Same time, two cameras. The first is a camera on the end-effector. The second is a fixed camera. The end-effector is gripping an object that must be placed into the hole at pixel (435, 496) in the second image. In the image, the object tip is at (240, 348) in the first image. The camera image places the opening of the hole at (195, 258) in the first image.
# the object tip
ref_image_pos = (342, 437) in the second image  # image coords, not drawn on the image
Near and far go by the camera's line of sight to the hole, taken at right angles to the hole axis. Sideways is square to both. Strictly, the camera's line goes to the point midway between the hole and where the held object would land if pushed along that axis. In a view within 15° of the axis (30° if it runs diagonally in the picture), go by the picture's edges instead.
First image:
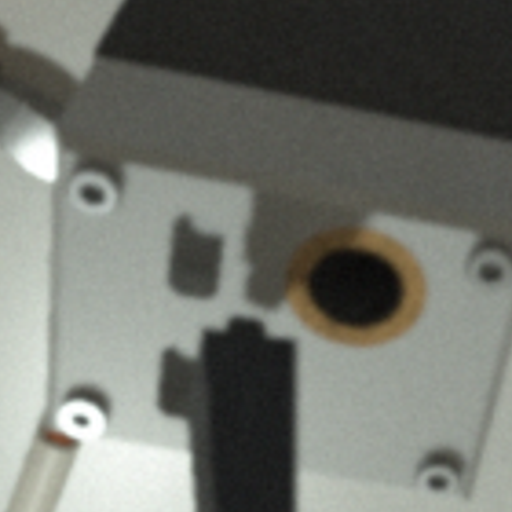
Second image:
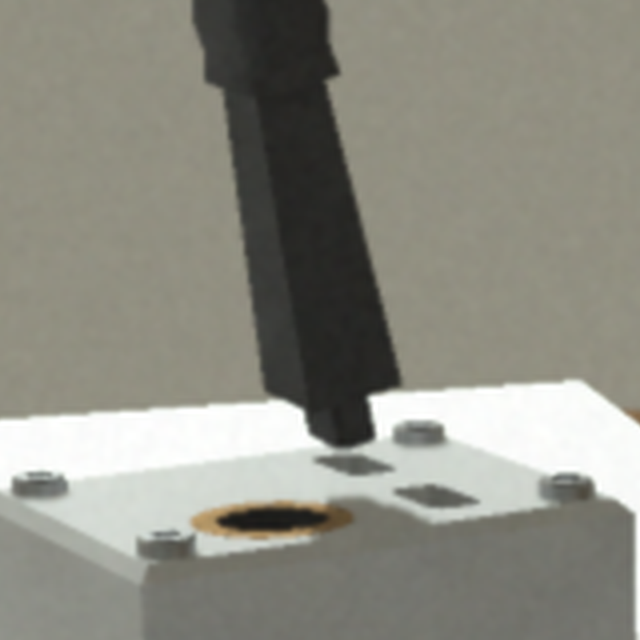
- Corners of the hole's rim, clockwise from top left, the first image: (173, 211), (226, 221), (217, 302), (165, 293)
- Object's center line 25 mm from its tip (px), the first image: (245, 484)
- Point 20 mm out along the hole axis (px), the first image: (162, 352)
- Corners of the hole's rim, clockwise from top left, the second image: (384, 490), (435, 483), (487, 503), (435, 510)
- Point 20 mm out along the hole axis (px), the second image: (431, 314)
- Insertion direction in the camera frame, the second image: [0.03, 0.95, 0.30]
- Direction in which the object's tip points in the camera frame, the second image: [0.18, 0.91, 0.37]
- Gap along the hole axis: 6.1 mm
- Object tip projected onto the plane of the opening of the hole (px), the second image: (344, 491)
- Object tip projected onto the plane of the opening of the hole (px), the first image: (247, 320)
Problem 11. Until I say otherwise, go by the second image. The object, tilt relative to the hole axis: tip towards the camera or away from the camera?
Away
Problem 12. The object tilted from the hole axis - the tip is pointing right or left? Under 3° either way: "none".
Right
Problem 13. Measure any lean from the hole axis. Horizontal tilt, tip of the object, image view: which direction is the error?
Right
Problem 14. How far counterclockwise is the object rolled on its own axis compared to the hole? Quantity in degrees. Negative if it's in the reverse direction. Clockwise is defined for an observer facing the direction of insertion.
-3.3
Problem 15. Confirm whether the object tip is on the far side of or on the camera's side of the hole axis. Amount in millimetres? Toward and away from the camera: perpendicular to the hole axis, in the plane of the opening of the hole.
Far side, 3.7 mm
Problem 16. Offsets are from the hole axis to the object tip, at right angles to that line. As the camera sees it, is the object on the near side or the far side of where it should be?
the far side
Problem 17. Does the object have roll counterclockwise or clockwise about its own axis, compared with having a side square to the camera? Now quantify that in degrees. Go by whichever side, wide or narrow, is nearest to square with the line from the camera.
Counterclockwise, 20.6°
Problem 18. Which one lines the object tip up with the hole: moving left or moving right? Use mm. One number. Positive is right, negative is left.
10.0
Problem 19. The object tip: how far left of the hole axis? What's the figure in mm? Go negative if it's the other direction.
10.0
